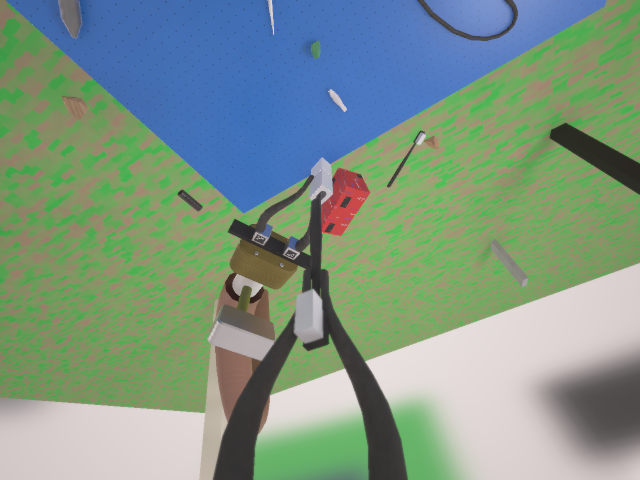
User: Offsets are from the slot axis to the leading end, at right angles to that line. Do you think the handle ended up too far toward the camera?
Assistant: Yes

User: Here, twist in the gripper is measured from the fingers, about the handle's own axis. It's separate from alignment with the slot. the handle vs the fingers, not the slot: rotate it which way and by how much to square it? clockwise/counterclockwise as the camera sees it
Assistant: clockwise, 30°

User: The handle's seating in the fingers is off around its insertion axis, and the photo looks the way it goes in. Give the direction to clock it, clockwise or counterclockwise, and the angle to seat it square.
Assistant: clockwise, 30°

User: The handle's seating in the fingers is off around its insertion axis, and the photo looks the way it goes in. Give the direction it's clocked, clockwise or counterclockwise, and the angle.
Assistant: counterclockwise, 30°

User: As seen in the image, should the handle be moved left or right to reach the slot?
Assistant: Right

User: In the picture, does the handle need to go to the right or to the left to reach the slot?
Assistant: It needs to go to the right.

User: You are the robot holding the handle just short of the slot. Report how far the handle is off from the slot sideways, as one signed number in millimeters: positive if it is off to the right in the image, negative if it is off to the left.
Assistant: -4.4 mm

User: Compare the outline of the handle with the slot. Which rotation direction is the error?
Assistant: Clockwise

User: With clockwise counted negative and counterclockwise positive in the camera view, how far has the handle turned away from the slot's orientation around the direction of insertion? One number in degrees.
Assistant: -21°
